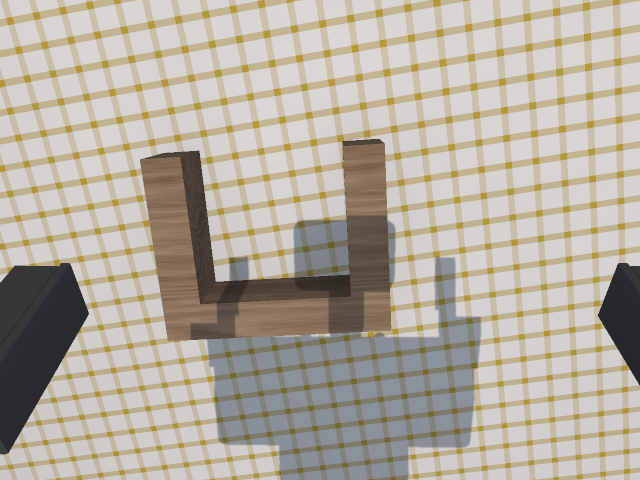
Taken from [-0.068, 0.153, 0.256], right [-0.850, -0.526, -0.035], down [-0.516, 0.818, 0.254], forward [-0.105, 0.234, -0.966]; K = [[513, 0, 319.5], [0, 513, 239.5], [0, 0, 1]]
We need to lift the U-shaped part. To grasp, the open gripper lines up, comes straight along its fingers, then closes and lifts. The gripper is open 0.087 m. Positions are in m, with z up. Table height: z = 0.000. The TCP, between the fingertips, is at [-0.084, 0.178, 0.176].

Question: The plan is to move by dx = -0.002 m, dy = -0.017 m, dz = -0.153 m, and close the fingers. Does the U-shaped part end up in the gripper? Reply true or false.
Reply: true
